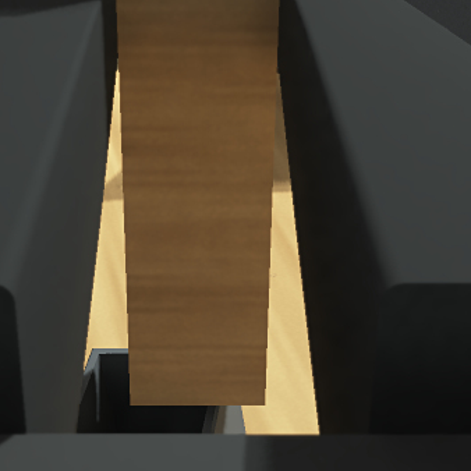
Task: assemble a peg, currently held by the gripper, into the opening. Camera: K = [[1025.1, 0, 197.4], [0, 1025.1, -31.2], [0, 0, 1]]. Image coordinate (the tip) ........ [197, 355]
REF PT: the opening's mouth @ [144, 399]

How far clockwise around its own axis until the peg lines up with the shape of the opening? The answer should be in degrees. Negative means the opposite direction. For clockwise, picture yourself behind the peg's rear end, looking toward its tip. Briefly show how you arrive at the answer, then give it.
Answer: Across its tip, its midline runs from [134, 355] to [261, 355]
Matched to the opening, that would run from [135, 347] to [261, 363]
So it's rolled about 10° counterclockwise
So: 10
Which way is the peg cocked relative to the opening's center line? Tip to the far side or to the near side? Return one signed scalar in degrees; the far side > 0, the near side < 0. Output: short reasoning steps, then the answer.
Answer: If it were straight, the peg would be seen about 50° from end-on
It's seen about 46° from end-on
Its rear end leans 50 - 46 = 4° to the near side, so its tip points to the far side
So: 4
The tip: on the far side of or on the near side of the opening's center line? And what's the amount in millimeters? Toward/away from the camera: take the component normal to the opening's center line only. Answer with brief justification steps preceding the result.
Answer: Tip at [197, 355], opening at [144, 399]
Gap along the axis ≈ 3.5 mm
Pushed straight in, it lands at [201, 375]
Its miss has a component of 10.5 px to the far side
Scale that way ≈ 5.18 px/mm
Offset = 10.5 / 5.18 = 2.0 mm
So: far side, 2.0 mm
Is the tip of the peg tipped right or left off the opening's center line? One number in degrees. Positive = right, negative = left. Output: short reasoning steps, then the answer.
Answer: Tip at [197, 355]
50 mm back along its center line: [197, 28]
If it were straight, that would be at [135, 22]
The difference has a component of 57.9 px right
At about 8.38 px/mm, that's 57.9 / 8.38 = 6.9 mm
Its rear end leans asin(6.9 / 50) = 8° that way, so its tip points left
So: -8
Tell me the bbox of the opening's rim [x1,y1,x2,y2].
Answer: [63, 353, 218, 453]
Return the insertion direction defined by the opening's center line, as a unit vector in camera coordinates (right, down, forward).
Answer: [0.15, 0.93, 0.34]
